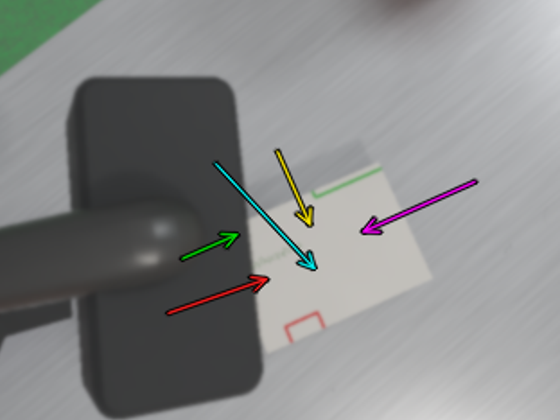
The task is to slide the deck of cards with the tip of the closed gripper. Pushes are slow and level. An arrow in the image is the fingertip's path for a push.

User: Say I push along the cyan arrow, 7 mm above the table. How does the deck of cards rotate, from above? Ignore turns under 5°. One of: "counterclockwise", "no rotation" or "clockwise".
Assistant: counterclockwise
